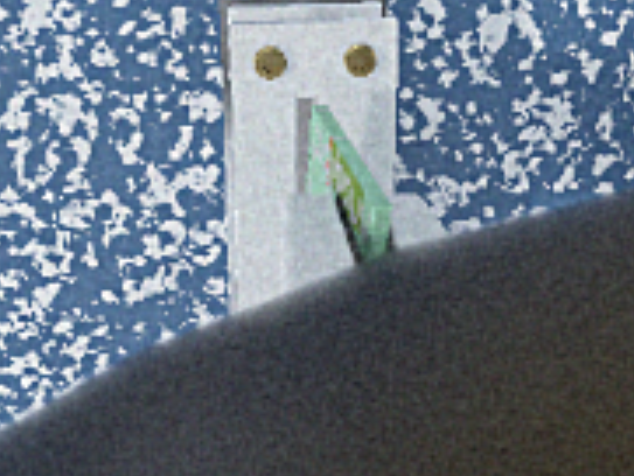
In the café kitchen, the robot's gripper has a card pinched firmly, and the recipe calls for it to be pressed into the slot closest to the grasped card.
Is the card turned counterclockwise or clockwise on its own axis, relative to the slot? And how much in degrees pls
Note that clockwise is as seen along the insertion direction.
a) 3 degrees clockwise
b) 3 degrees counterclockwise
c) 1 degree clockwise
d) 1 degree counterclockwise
a
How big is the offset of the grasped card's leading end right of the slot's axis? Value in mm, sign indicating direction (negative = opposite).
+0.8
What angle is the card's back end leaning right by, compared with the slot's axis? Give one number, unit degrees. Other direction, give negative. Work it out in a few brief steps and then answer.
Leading end at [313, 183]
10 mm back along its center line: [329, 215]
If it were straight, that would be at [321, 210]
The difference has a component of 6.6 px right
At about 7.54 px/mm, that's 6.6 / 7.54 = 0.9 mm
Its back end leans asin(0.9 / 10) = 5° that way, so its leading end points left
=> +5
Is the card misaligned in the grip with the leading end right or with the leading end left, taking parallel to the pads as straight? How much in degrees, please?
Can't tell exactly from this view: probably between 18 degrees left and 26 degrees right. I'd look again from closer, or from another side.
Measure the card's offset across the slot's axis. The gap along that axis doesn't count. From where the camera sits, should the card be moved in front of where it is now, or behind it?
behind
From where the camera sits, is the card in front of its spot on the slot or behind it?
in front
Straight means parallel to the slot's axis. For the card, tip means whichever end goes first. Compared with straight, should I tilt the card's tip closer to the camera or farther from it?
Farther from the camera.
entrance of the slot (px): [306, 178]
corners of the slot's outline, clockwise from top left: [296, 99], [315, 98], [315, 253], [297, 254]
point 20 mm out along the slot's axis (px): [320, 232]
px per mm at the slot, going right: 6.7
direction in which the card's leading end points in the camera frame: [-0.11, -0.39, 0.91]
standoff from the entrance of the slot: 5.8 mm
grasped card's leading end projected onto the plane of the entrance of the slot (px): [309, 170]
